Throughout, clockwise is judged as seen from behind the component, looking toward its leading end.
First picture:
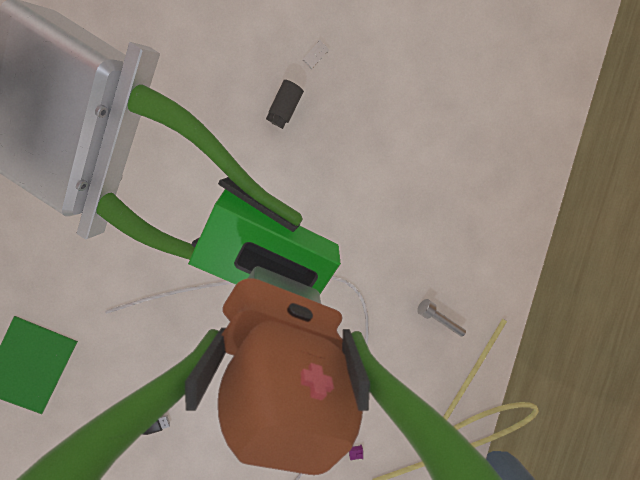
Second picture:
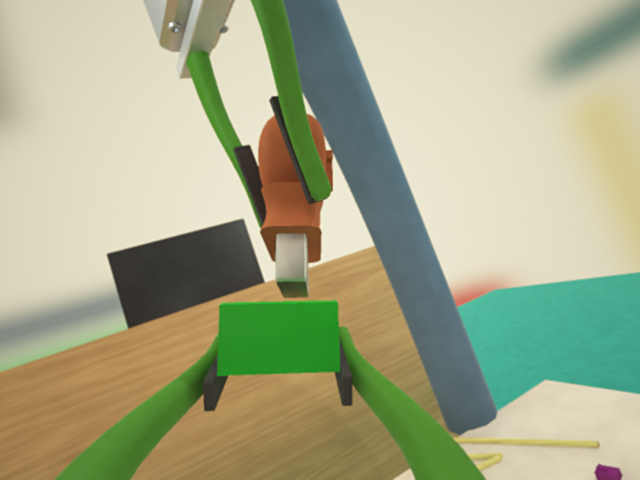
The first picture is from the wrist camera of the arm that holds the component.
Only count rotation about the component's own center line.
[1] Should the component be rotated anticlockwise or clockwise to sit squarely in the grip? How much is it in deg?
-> anticlockwise, 30°
